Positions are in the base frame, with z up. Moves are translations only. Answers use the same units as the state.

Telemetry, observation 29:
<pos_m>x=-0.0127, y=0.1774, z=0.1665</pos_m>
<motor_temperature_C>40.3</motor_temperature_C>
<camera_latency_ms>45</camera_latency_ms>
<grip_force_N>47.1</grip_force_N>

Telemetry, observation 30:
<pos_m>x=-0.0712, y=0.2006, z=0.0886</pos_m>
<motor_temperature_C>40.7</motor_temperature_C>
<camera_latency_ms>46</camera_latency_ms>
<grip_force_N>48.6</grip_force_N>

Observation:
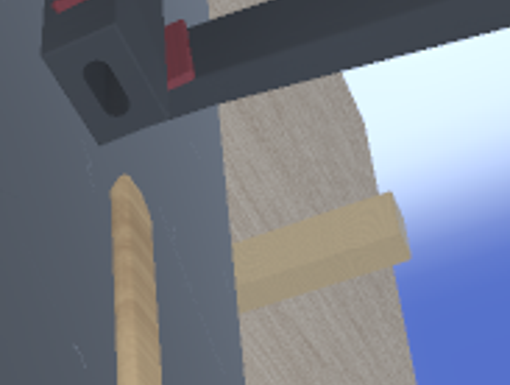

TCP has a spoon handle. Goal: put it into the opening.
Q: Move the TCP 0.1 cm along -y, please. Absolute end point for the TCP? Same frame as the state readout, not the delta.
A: x=-0.0712, y=0.1996, z=0.0886
